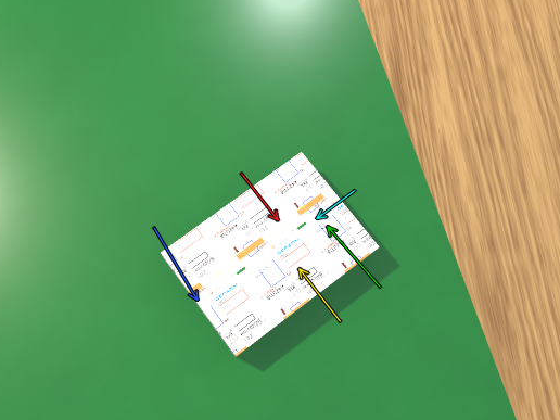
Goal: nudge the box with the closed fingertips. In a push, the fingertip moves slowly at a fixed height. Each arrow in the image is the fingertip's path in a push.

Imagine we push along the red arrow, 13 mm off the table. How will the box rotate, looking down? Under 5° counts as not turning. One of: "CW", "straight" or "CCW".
CW
